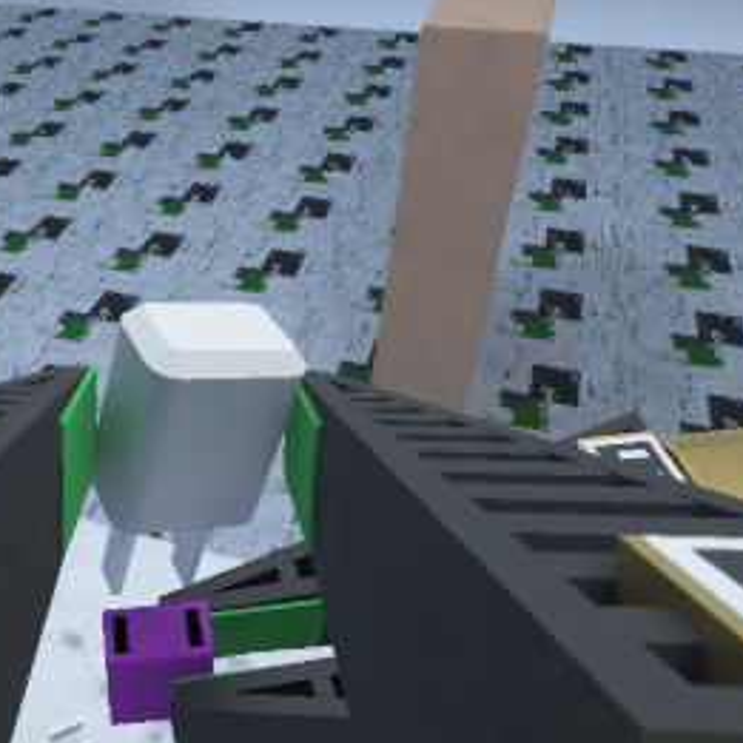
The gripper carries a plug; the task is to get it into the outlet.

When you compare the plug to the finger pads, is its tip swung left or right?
Left
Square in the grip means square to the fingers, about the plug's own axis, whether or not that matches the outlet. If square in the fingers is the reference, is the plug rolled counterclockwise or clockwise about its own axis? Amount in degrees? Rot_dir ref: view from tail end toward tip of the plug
23° counterclockwise
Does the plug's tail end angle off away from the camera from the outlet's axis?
Yes
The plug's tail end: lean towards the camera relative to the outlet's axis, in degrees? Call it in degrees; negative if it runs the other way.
-12
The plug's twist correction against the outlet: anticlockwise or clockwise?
The twist correction is clockwise.
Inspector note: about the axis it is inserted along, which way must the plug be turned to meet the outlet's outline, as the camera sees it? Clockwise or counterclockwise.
clockwise
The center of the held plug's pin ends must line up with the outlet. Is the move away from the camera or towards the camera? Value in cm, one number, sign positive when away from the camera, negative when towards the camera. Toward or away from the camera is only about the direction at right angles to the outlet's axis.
-0.35
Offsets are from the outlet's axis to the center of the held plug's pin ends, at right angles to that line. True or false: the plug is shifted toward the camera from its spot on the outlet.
False
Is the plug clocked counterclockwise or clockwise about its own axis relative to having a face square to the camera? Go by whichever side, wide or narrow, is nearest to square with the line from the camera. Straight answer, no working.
Counterclockwise
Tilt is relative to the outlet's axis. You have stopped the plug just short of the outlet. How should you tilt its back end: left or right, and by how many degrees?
Left, 12°
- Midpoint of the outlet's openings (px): (157, 630)
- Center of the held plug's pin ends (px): (146, 578)
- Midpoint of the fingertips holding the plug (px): (190, 419)
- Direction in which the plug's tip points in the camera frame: [-0.20, 0.81, 0.55]
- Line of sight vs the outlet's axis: 30°
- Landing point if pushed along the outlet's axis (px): (146, 613)
